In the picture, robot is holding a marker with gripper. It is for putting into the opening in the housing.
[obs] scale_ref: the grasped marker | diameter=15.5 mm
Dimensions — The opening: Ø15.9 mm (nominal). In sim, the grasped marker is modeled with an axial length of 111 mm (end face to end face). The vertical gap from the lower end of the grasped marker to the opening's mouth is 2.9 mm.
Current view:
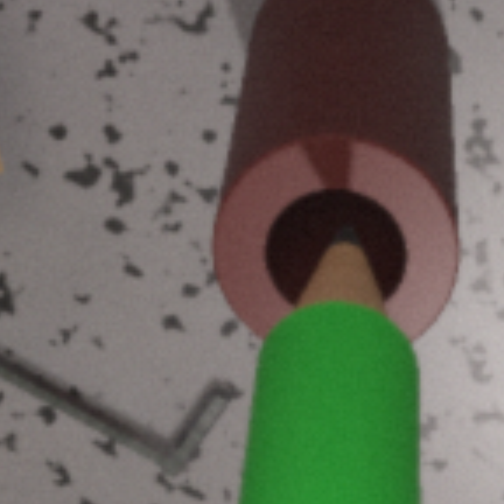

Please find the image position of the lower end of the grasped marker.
[346, 231]
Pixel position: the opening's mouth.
[336, 256]
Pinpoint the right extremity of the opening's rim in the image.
[407, 261]
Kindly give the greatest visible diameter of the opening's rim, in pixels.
143
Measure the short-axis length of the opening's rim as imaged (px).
131
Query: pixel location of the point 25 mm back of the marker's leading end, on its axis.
[340, 340]
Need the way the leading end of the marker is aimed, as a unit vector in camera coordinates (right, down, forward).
[-0.02, -0.61, 0.79]
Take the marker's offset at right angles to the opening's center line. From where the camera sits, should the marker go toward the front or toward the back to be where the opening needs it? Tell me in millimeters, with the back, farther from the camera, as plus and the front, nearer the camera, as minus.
+4.4 mm
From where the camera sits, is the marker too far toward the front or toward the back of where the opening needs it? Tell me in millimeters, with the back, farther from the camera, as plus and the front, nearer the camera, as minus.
-4.4 mm
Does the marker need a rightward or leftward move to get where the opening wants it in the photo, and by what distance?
Leftward, 1.0 mm
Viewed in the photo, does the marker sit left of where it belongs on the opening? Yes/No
No
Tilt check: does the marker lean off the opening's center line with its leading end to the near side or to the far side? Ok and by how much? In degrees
0 deg
